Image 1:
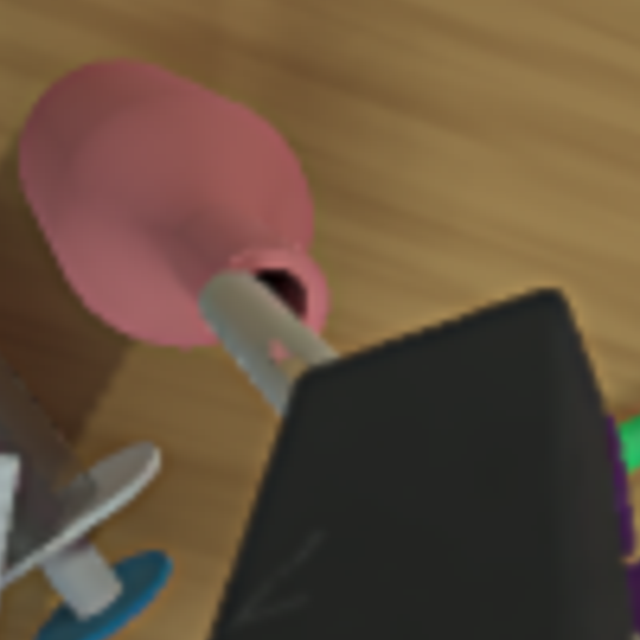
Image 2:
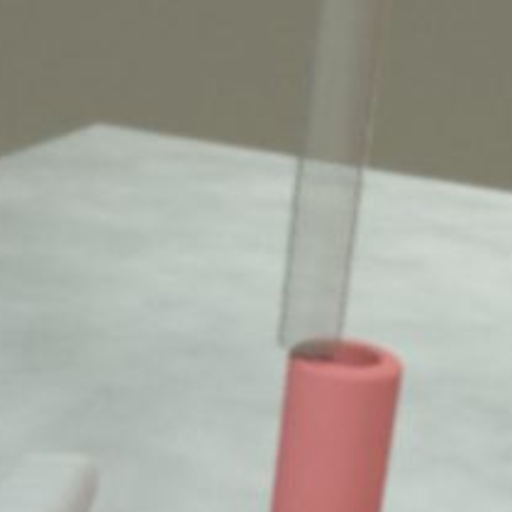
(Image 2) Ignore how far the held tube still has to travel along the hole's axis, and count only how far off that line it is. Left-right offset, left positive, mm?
3.6 mm
